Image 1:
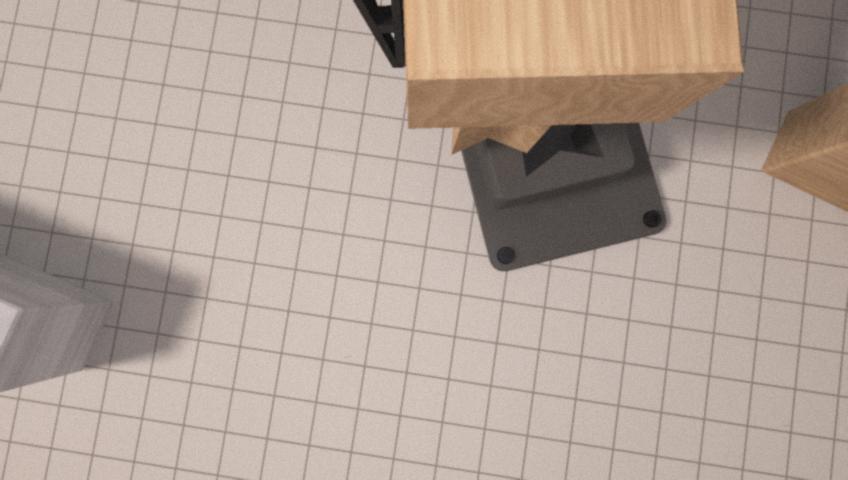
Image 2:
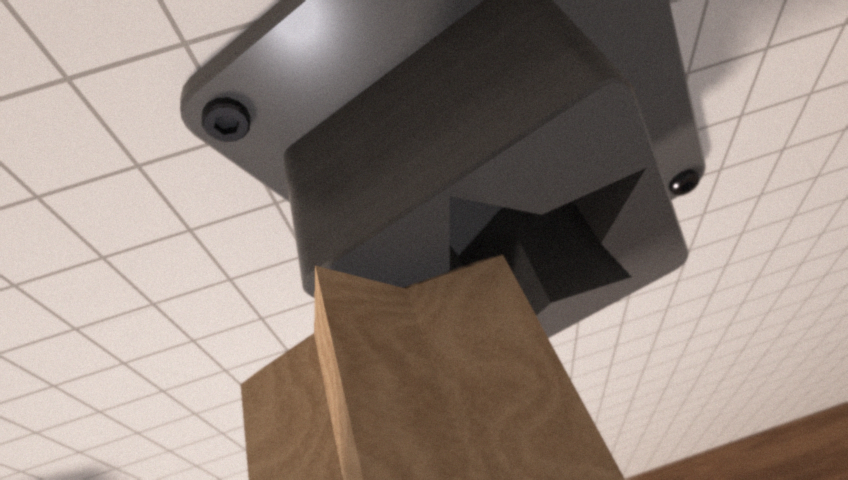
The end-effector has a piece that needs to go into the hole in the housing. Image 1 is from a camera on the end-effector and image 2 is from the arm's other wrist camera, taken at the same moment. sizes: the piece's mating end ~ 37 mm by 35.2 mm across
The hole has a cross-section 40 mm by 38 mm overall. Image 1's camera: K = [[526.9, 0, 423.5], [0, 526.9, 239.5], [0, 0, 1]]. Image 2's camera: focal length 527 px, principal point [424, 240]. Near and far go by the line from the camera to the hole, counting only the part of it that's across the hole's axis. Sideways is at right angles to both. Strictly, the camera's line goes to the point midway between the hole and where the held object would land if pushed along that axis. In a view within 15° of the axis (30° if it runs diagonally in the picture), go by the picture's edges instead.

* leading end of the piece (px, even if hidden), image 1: [485, 104]
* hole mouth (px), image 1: [550, 114]
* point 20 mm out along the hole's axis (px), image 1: [567, 92]
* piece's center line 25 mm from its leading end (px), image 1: [500, 71]
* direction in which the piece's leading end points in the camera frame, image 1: [-0.03, 0.09, 1.00]
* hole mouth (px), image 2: [522, 273]
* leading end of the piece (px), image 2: [385, 333]
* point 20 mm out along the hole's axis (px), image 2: [589, 407]
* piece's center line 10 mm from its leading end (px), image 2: [406, 400]
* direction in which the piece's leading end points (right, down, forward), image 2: [-0.30, -0.71, 0.64]
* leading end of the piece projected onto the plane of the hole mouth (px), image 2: [382, 320]
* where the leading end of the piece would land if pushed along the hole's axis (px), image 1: [485, 106]
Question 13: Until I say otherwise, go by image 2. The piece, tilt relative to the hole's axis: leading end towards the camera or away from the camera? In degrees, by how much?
1 degree away
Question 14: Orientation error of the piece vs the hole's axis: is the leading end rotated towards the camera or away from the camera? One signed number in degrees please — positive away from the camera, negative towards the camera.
1
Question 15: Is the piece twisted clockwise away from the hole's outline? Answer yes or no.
Yes
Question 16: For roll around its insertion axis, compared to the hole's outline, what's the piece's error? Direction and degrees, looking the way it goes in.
Clockwise 12°
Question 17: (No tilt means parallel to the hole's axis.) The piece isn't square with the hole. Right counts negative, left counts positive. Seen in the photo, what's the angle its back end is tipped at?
-2°
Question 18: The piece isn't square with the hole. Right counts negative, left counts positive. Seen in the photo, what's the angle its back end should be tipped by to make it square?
2°
